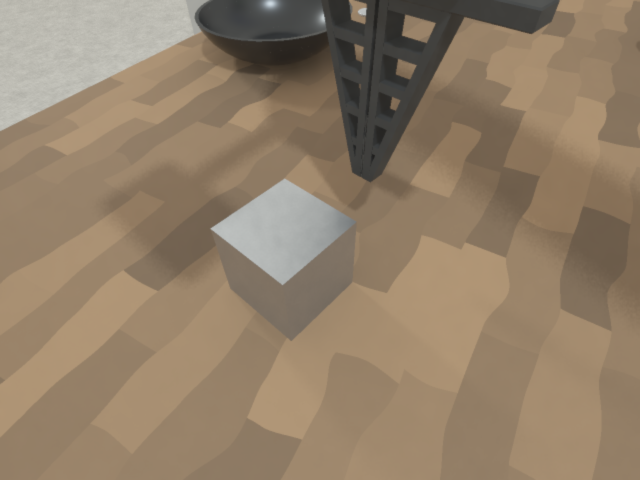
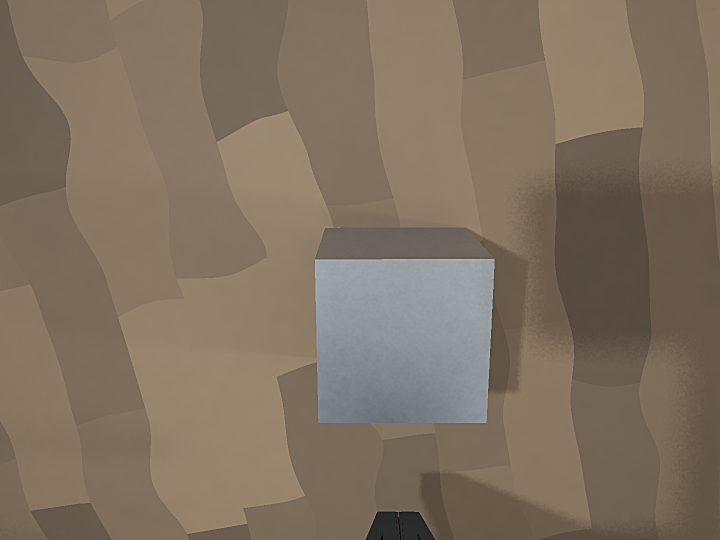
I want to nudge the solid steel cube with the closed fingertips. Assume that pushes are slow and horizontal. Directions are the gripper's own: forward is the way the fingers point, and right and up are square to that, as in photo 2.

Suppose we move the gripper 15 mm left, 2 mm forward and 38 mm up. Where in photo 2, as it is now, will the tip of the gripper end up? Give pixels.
(339, 383)

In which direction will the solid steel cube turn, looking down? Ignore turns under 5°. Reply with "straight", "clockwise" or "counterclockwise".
clockwise

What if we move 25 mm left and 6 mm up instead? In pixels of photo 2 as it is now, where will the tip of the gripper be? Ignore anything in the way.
(299, 503)
